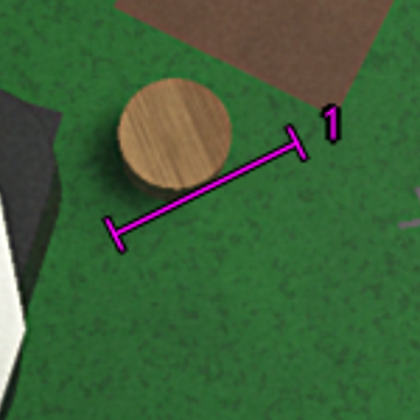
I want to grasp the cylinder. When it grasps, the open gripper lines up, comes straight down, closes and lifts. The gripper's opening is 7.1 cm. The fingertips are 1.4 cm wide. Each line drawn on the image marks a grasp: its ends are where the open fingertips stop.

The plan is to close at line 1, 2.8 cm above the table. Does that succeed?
No.
